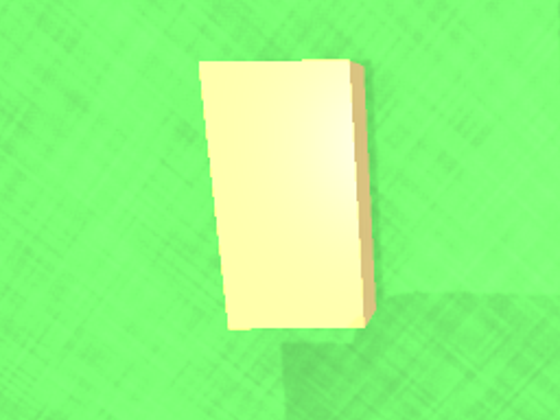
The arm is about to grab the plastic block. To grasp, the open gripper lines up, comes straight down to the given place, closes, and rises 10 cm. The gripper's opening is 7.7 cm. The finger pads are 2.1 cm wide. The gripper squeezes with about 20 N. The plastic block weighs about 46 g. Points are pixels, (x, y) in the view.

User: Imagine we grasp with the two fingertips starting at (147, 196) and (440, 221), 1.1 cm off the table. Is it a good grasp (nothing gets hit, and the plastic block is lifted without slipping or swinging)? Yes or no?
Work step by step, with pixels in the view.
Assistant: Way in: clear.
The fingers overlap it by 1.2 cm from their tips.
Width at the pads: 3.6 cm
Once gripped, the pads press on it head-on.
Weight: about 46 g
Center of mass: (296, 197), 0.3 cm horizontally from the middle of where it's gripped
The pads can hold that.
Answer: Yes
